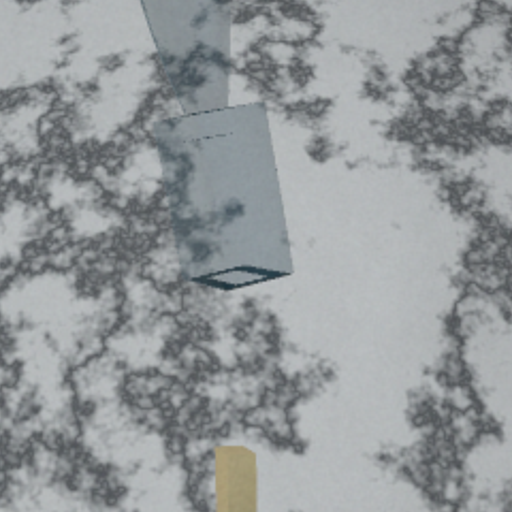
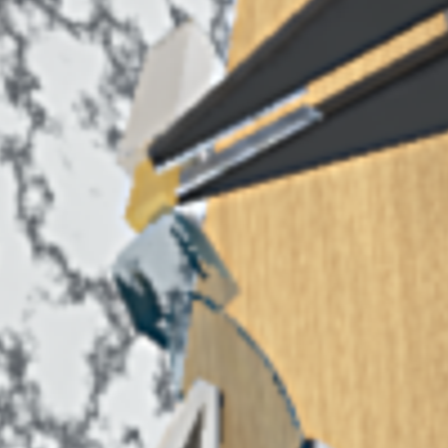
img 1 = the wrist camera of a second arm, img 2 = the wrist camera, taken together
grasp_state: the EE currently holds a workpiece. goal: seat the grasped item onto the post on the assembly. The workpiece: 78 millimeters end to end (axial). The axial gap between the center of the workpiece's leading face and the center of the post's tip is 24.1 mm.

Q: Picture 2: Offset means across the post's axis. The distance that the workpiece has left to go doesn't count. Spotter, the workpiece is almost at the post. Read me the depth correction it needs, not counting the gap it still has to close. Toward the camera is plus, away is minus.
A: -3 mm

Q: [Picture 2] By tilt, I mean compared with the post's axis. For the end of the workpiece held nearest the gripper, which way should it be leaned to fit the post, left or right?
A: left

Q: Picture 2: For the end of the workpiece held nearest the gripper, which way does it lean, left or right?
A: right

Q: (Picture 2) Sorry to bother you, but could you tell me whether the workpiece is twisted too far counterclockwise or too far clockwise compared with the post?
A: Counterclockwise

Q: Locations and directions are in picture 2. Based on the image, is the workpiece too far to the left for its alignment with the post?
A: No
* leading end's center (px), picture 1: [236, 277]
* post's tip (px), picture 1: [234, 450]
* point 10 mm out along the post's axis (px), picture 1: [233, 379]
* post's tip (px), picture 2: [149, 213]
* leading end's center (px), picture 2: [157, 250]
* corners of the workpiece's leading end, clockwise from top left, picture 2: [164, 201], [207, 234], [150, 298], [106, 268]
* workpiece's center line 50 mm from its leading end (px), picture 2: [232, 396]
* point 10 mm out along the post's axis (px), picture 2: [145, 233]
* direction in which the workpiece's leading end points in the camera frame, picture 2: [-0.29, -0.45, 0.85]
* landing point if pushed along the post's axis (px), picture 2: [165, 202]
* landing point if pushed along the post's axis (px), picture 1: [241, 453]

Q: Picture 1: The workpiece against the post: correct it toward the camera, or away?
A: away

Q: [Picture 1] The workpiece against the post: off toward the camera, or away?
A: toward the camera

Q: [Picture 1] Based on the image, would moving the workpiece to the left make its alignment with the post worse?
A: No

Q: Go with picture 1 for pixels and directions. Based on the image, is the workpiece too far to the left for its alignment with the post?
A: No
